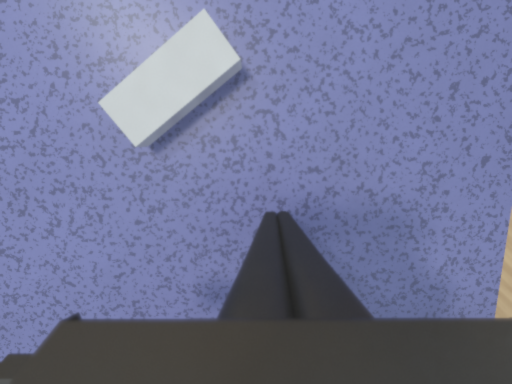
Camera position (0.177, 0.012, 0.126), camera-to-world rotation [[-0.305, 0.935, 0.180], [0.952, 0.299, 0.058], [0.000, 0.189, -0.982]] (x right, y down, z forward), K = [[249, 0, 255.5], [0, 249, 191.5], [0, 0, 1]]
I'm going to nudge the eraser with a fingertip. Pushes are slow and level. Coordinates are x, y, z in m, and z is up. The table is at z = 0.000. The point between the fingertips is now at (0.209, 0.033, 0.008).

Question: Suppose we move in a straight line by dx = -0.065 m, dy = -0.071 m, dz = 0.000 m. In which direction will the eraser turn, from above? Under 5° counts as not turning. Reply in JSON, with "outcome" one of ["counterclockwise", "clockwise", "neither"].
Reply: {"outcome": "counterclockwise"}

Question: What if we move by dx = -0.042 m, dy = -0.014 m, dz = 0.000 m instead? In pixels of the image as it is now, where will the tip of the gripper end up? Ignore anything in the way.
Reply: (275, 126)

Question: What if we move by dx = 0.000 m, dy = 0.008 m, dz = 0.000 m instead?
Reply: (291, 223)
